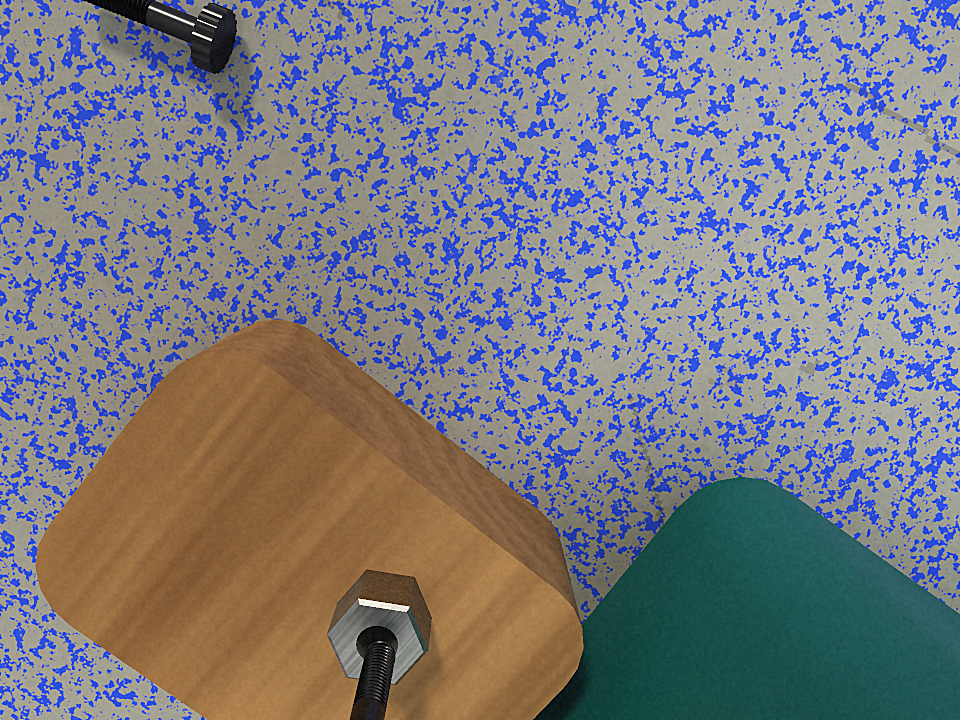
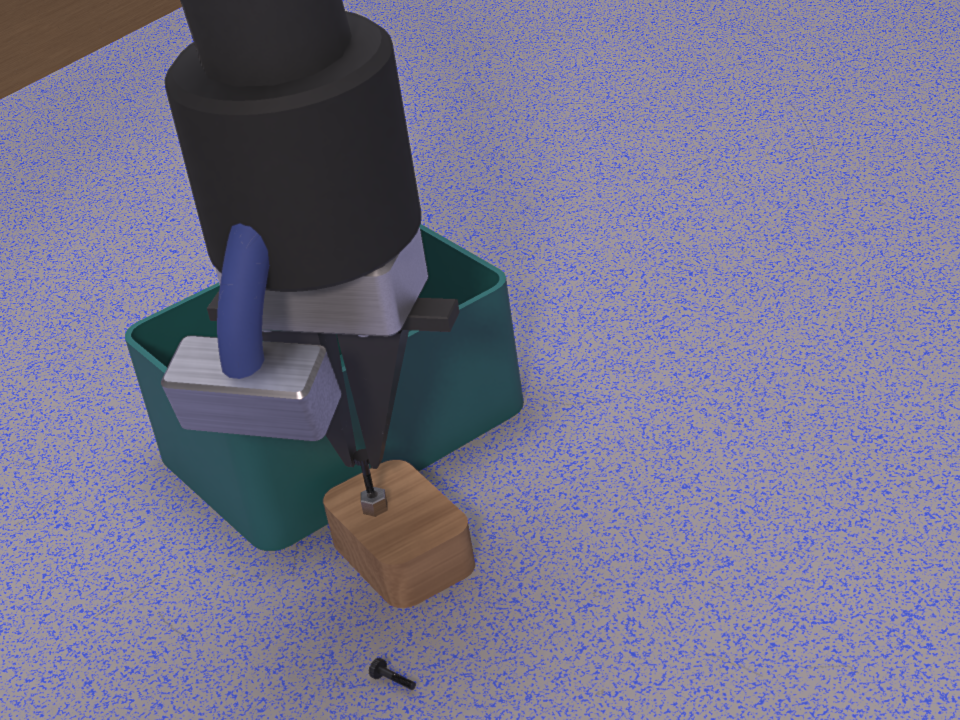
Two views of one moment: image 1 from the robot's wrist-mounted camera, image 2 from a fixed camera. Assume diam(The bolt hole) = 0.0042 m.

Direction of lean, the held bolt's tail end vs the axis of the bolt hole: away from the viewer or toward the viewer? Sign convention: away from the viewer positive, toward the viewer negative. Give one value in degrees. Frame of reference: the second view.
0
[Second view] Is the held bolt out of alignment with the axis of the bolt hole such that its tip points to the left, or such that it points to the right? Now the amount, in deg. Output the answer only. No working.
0°
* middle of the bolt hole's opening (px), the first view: (377, 644)
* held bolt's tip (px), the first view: (380, 653)
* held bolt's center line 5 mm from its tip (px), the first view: (374, 685)
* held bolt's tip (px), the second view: (370, 491)
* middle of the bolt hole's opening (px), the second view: (372, 494)
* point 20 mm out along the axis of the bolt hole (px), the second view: (363, 451)
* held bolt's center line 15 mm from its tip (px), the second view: (363, 459)
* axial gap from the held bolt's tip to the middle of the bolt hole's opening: 1.5 mm
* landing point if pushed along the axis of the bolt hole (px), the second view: (371, 494)
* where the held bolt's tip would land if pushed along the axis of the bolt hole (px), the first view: (382, 644)
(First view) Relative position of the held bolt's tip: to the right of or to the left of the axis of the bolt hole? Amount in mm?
right, 0.5 mm
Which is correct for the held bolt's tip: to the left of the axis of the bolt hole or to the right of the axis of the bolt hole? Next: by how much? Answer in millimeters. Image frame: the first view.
right, 0.5 mm
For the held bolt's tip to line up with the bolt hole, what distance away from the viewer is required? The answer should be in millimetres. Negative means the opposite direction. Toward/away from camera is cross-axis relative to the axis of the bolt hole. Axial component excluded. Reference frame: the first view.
+0.1
